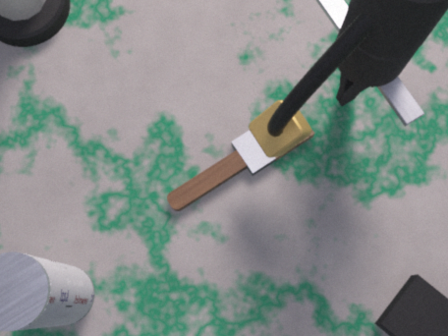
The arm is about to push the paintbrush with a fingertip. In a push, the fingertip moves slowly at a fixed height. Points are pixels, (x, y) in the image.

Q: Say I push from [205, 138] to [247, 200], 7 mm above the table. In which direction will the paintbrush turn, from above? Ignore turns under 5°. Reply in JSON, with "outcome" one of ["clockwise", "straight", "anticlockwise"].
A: {"outcome": "anticlockwise"}
